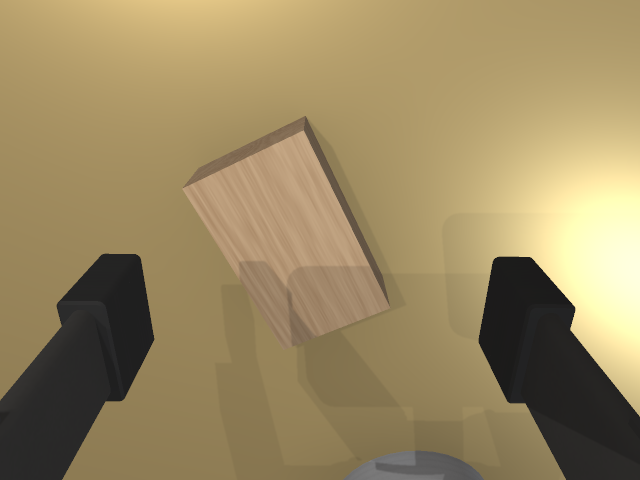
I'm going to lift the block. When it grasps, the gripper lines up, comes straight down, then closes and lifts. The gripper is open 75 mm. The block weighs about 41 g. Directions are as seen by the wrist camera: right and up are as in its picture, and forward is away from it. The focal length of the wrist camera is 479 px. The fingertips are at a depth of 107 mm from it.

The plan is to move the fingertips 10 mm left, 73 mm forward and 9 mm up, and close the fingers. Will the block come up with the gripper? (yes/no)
yes

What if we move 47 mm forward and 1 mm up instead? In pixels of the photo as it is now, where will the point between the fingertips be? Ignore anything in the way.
[317, 278]

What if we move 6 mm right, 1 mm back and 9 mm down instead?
[342, 340]

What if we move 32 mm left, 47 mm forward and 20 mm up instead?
[218, 221]

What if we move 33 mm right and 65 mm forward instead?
[409, 277]

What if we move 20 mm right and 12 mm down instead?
[405, 352]

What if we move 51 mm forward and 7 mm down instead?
[317, 303]

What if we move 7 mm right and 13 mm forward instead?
[344, 294]

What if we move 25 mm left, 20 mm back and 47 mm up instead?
[177, 53]
